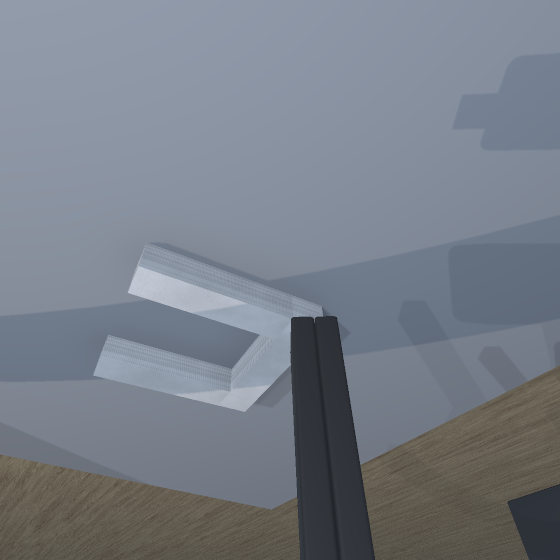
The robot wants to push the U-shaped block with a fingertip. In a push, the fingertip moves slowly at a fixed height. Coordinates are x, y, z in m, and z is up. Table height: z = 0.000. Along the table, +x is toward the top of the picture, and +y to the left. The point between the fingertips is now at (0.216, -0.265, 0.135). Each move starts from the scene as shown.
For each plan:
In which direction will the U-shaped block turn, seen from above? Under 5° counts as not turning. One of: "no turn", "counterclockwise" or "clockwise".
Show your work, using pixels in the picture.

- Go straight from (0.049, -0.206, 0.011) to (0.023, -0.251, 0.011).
Center of mass: (219, 346)
Path: (210, 343) to (270, 361)
The line of the push goes through the center of mass.
That leaves almost no lever to turn it.
Answer: no turn

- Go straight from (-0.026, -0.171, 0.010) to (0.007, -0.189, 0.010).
Center of mass: (219, 346)
Path: (180, 394) to (196, 372)
Looking along the push, its line passes 0.002 m left of the center of mass.
That leaves almost no lever to turn it.
Answer: no turn
